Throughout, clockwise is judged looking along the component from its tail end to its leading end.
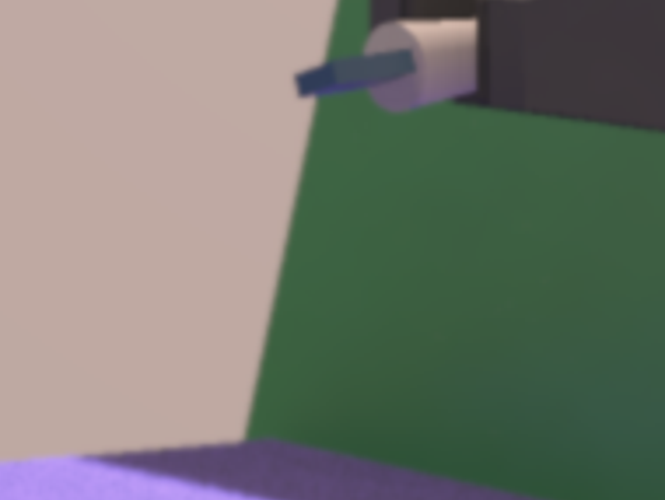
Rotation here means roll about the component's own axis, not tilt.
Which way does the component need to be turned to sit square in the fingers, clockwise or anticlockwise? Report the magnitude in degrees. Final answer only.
18 degrees anticlockwise
